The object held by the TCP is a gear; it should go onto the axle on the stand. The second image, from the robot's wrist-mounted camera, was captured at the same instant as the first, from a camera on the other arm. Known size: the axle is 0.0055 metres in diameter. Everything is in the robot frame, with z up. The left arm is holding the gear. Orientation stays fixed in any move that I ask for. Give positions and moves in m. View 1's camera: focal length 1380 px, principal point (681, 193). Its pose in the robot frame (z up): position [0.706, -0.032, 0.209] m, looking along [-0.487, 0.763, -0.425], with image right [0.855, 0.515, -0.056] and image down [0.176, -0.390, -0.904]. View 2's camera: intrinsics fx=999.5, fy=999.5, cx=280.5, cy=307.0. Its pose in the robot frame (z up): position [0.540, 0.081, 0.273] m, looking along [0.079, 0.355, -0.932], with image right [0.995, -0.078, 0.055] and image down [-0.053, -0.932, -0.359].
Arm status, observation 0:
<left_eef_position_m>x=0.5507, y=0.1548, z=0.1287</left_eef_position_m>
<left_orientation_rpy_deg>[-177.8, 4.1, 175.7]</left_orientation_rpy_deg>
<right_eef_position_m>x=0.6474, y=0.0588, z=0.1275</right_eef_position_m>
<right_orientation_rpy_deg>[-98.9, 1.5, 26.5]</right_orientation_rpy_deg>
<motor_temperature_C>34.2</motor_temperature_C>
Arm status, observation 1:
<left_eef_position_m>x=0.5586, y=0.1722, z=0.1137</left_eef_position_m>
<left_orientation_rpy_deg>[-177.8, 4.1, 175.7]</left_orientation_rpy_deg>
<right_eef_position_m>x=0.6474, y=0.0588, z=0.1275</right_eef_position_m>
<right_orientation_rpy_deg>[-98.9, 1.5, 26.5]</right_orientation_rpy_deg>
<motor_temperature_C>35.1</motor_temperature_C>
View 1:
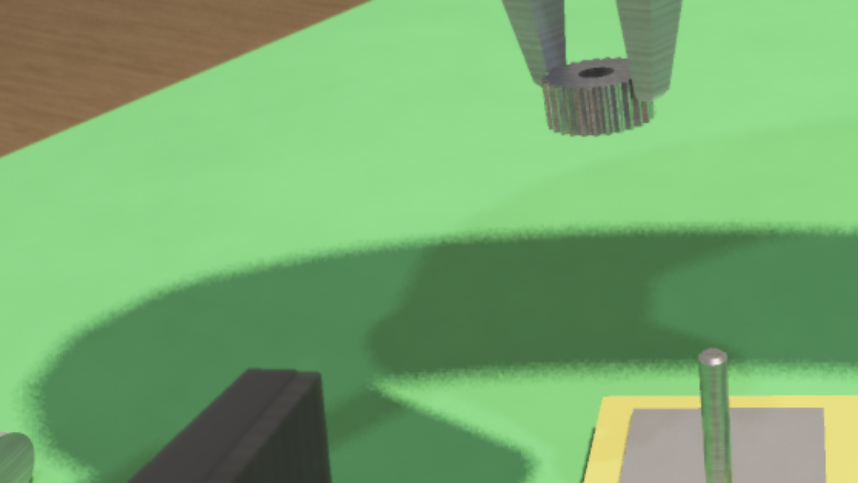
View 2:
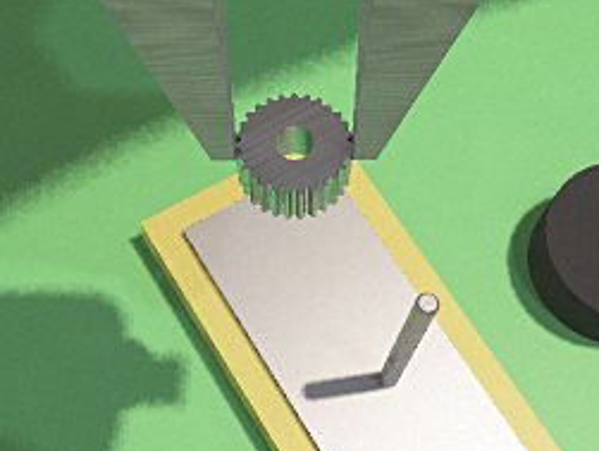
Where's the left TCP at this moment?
x=0.5586, y=0.1722, z=0.1137

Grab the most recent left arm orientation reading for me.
[-177.8, 4.1, 175.7]

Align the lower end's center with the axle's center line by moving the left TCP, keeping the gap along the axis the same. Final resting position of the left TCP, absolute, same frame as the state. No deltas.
x=0.5895, y=0.1584, z=0.1137

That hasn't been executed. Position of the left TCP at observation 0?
x=0.5507, y=0.1548, z=0.1287
